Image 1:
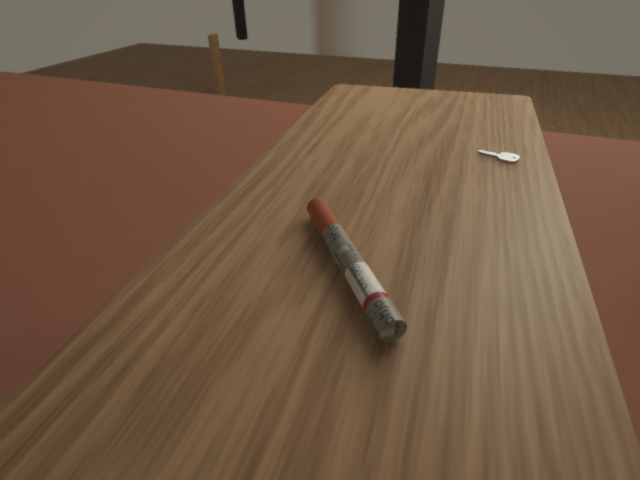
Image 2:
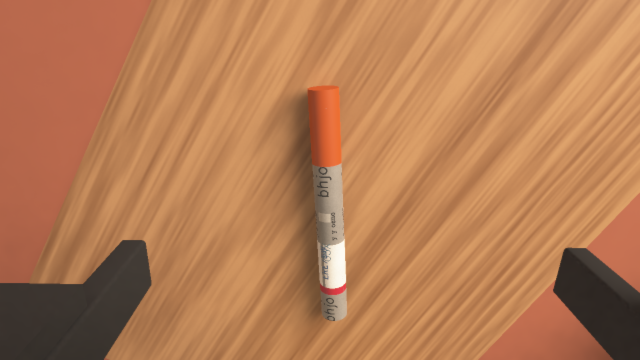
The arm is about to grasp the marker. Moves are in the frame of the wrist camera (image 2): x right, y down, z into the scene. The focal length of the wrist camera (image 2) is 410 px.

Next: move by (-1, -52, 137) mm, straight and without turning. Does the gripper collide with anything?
Yes.

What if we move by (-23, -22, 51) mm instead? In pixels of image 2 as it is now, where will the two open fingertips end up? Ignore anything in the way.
(146, 172) and (413, 177)
